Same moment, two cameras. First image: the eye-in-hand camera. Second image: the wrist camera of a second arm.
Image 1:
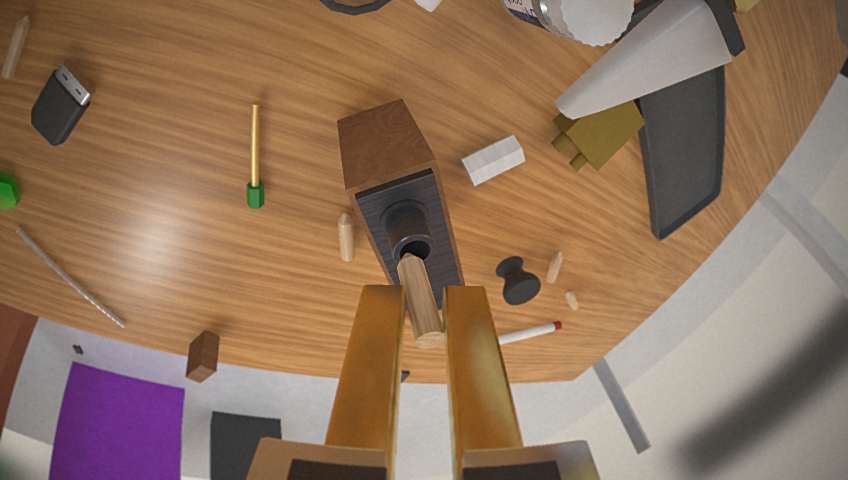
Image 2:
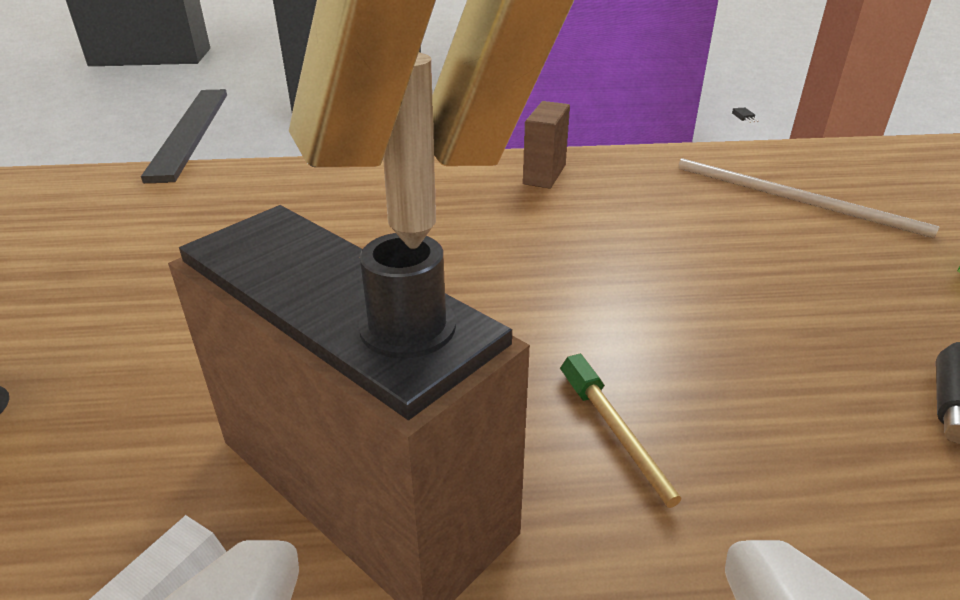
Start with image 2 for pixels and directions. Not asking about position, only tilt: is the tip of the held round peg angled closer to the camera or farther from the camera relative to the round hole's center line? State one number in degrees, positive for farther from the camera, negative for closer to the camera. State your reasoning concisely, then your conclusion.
Tip at (413, 246)
30 mm back along its center line: (405, 98)
If it were straight, that would be at (403, 99)
The difference has a component of 1.3 px farther from the camera
At about 1.96 px/mm, that's 1.3 / 1.96 = 0.7 mm
Its back end leans asin(0.7 / 30) = 1° that way, so its tip points closer to the camera
Final answer: -1
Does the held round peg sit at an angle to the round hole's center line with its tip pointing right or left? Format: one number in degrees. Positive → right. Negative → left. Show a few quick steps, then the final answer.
Tip at (413, 246)
30 mm back along its center line: (405, 98)
If it were straight, that would be at (403, 99)
The difference has a component of 2.7 px right
At about 5.69 px/mm, that's 2.7 / 5.69 = 0.5 mm
Its back end leans asin(0.5 / 30) = 1° that way, so its tip points left
Final answer: -1
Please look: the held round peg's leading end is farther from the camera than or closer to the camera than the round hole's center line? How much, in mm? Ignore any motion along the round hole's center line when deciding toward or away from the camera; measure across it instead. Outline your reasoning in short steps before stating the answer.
Image 2: tip at (413, 246), round hole at (401, 252)
Image 1: tip at (407, 254), round hole at (415, 252)
Let g be the gap along the axis, d the offset away from image 2's camera, and s the offset to the right in image 2
s ≈ 2.4 mm
In image 2 it looks 1.0 mm out along the axis: 0.85 g + 0.52 d - 0.01 s = 1.0
In image 1 it looks -3.0 mm across the axis (right is positive): -0.64 d - 0.77 s = -3.0
Solving: g = 0.1 mm, d = 1.8 mm
Final answer: 1.8 mm farther
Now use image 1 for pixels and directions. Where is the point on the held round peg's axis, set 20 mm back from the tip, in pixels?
(418, 297)
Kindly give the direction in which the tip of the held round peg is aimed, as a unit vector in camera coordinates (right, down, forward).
[-0.22, -0.67, 0.71]
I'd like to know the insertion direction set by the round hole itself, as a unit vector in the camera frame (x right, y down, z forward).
[-0.24, -0.66, 0.71]
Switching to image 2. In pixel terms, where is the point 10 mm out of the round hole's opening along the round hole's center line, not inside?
(397, 207)
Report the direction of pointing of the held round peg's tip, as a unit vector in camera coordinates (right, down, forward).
[-0.01, 0.83, 0.56]
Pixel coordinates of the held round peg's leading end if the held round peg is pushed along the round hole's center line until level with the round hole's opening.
(413, 246)
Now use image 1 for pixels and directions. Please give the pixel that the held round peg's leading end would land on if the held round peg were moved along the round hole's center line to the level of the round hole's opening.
(407, 254)
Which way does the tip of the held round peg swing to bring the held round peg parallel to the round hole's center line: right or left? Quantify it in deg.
1° left
